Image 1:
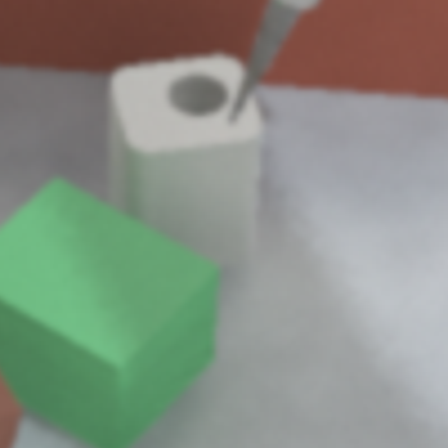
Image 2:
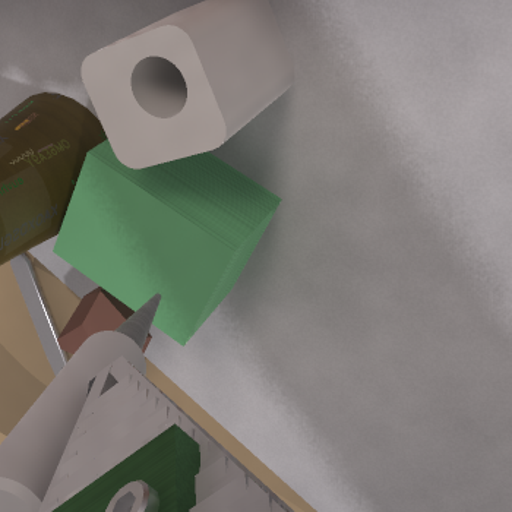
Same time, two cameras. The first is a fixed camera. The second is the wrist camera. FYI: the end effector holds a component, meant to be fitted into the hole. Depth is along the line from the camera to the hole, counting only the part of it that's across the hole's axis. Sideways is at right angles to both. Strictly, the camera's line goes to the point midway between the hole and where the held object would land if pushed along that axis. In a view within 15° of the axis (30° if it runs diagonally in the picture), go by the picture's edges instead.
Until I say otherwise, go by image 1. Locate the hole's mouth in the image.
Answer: x=197, y=94
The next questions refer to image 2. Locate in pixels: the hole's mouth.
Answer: x=158, y=87
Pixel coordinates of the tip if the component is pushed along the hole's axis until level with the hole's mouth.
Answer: x=214, y=238
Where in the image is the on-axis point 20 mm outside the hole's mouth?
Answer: x=114, y=115
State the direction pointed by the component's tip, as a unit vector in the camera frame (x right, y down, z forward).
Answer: [0.22, -0.16, 0.96]
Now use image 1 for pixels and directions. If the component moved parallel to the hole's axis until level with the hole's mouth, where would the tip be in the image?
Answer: x=226, y=208
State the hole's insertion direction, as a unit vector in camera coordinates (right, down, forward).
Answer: [-0.02, 0.78, 0.63]
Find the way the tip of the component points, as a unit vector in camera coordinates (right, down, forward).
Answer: [-0.36, 0.83, 0.42]
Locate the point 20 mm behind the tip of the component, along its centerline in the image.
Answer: x=262, y=53
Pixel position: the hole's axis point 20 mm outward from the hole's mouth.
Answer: x=200, y=36
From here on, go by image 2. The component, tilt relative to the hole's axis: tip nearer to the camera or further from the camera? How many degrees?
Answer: further, 23 degrees
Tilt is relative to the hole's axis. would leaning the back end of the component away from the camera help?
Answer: yes
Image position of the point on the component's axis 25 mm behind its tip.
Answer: x=129, y=338
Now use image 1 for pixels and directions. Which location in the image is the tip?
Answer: x=231, y=121
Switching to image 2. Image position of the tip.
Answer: x=157, y=296
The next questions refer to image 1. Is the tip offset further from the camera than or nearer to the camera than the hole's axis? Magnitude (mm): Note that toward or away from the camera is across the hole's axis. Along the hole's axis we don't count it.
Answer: nearer, 40 mm
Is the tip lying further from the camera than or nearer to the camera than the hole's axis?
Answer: nearer
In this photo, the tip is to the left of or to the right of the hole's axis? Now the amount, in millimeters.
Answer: right, 9 mm
